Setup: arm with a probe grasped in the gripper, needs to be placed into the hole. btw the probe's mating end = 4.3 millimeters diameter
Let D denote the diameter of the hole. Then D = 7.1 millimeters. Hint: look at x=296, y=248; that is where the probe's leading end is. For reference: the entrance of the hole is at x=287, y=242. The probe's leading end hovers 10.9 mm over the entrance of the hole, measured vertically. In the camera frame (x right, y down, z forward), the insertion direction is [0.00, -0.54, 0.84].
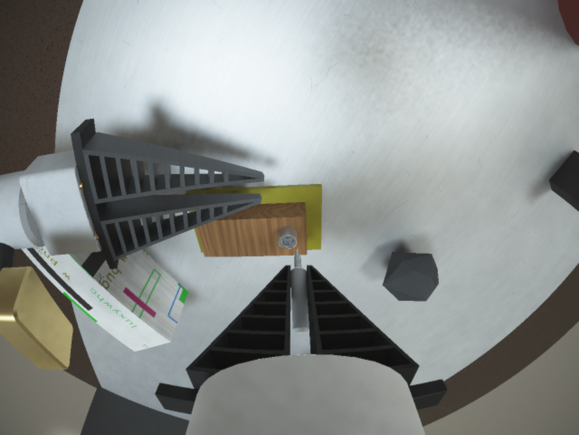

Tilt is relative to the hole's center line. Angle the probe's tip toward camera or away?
away
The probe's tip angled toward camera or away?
toward
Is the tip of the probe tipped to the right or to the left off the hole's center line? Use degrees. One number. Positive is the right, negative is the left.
-3
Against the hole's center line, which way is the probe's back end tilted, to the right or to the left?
Right
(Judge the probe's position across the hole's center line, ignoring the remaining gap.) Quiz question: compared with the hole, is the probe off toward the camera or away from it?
Toward it
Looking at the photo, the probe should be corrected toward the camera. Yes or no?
No
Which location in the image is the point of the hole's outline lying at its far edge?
x=287, y=246
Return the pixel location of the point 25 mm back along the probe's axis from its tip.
x=299, y=287
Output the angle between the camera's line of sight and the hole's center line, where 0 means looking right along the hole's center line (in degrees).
37
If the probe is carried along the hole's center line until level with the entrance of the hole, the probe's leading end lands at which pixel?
x=296, y=238
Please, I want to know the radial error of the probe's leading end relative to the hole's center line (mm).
7
